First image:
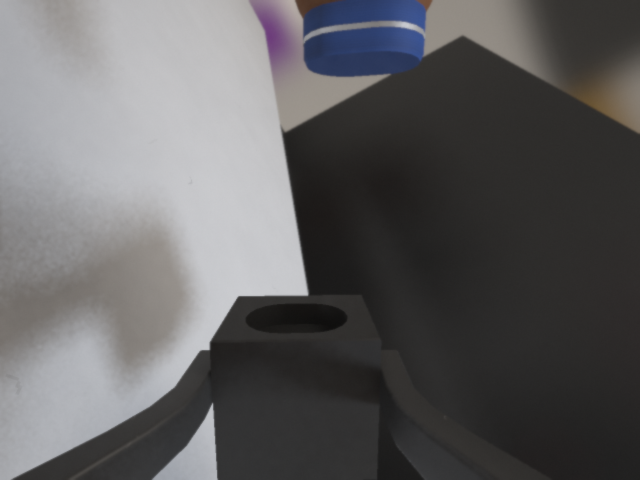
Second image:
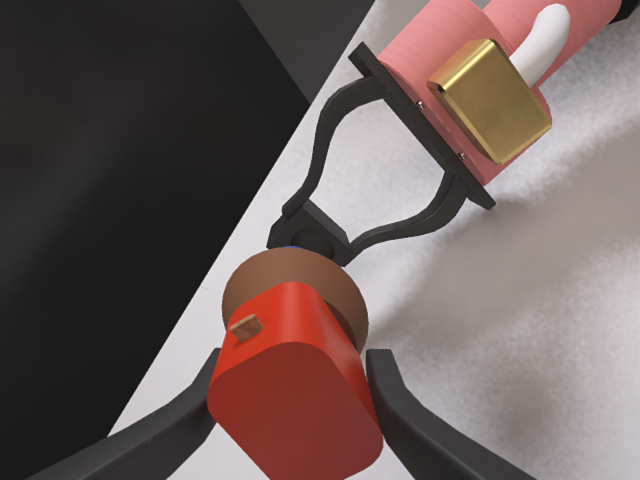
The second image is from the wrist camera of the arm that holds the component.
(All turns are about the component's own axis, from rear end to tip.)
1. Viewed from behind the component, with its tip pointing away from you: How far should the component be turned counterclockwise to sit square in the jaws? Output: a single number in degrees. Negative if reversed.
-30
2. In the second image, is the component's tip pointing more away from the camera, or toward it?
Away
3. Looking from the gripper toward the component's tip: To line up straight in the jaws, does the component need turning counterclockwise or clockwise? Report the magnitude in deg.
Clockwise, 30°
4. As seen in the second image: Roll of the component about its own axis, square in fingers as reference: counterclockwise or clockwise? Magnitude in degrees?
Counterclockwise, 30°
